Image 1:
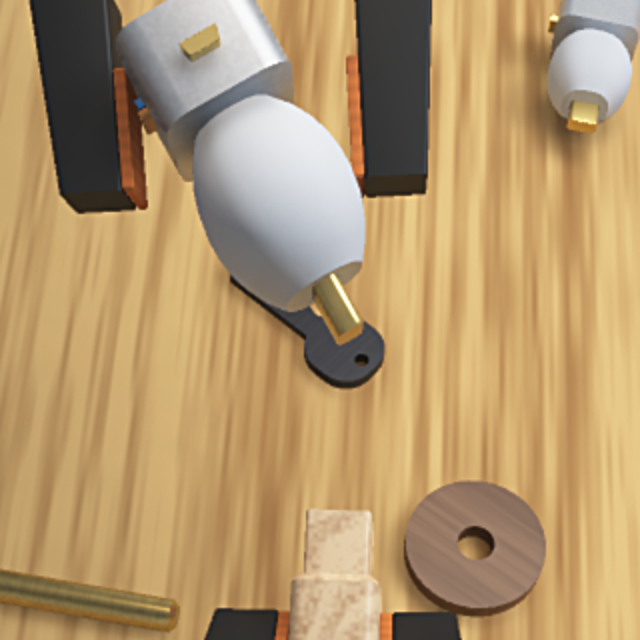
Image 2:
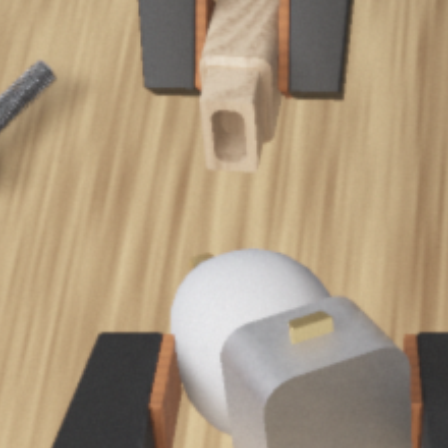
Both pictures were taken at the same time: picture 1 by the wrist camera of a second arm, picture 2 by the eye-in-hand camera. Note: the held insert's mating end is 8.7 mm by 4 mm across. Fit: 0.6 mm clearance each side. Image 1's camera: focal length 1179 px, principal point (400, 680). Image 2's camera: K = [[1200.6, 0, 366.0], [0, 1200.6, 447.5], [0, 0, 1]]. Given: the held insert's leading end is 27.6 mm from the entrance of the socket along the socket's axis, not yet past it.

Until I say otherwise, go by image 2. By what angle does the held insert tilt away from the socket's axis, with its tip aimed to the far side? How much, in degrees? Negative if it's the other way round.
23
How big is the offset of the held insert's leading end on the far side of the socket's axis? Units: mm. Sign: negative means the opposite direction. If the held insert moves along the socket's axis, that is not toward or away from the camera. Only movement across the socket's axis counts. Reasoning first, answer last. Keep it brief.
Image 2: tip at (203, 279), socket at (229, 137)
Image 1: tip at (350, 334), socket at (341, 522)
Let g be the gap along the axis, d the offset away from image 2's camera, and s the offset to the right in image 2
s ≈ 1.1 mm
In image 2 it looks 20.1 mm out along the axis: 0.62 g + 0.78 d = 20.1
In image 1 it looks 25.8 mm out along the axis: 0.97 g - 0.23 d - 0.08 s = 25.8
Solving: g = 27.6 mm, d = 3.8 mm
Final answer: 3.8
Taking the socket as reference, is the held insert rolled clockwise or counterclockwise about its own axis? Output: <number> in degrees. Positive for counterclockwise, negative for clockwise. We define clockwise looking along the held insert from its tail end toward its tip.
1
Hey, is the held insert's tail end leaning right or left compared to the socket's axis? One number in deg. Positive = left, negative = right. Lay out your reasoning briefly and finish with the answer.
Tip at (203, 279)
30 mm back along its center line: (292, 387)
If it were straight, that would be at (165, 444)
The difference has a component of 108.2 px right
At about 7.97 px/mm, that's 108.2 / 7.97 = 13.6 mm
Its tail end leans asin(13.6 / 30) = 27° that way, so its tip points left
Final answer: -27
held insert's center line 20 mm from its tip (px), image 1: (277, 203)
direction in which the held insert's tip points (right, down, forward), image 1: [0.49, 0.86, 0.12]
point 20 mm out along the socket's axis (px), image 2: (208, 223)
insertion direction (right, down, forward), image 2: [0.08, -0.78, 0.62]
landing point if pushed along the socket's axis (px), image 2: (231, 157)
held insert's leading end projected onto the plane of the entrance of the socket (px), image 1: (342, 529)
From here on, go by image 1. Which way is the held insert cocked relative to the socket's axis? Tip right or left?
right
